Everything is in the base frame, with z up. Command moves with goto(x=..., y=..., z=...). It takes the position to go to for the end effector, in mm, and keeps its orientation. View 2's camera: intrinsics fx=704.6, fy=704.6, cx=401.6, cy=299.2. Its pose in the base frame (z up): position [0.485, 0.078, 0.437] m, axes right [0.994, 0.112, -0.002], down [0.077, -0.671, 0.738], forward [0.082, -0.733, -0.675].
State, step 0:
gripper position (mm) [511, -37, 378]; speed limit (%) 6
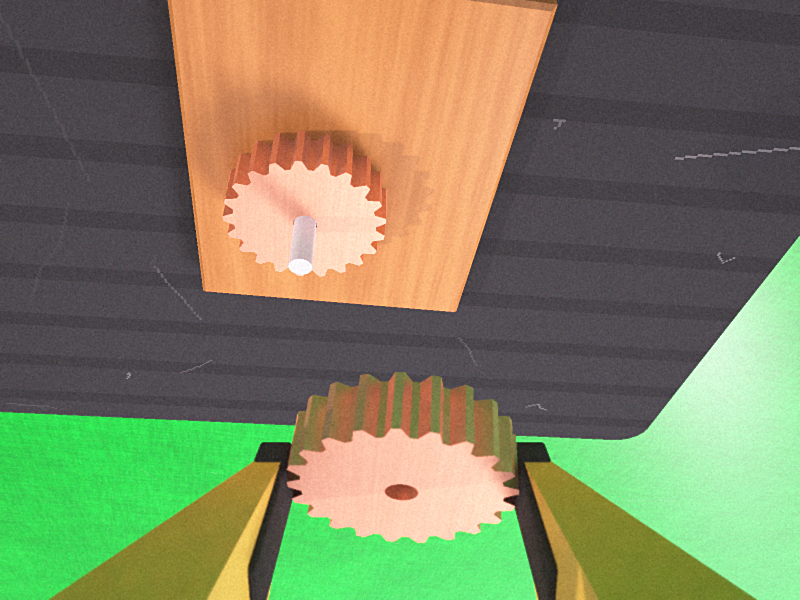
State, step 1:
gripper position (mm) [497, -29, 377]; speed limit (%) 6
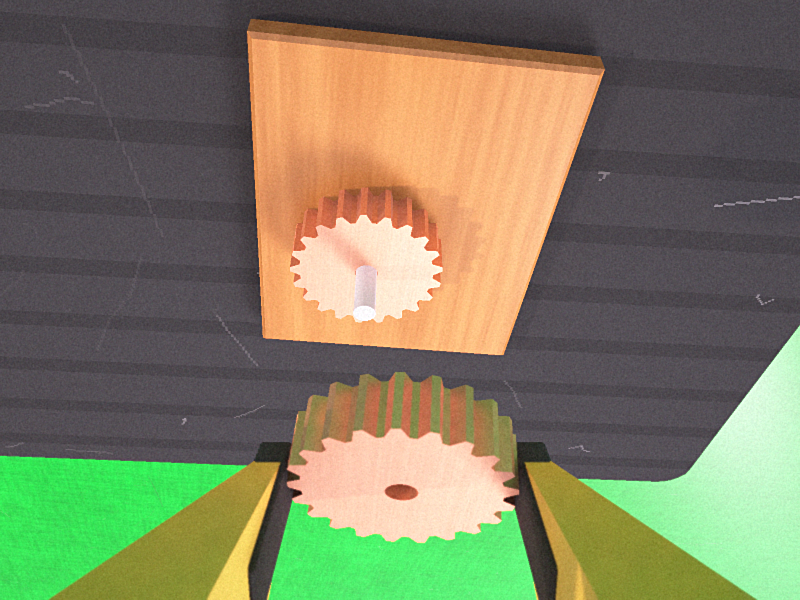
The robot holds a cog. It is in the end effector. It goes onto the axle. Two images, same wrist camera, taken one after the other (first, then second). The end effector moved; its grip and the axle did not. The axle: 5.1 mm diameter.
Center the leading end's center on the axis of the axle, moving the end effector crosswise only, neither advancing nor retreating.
goto(x=490, y=-49, z=377)
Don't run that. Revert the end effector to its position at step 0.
goto(x=511, y=-37, z=378)
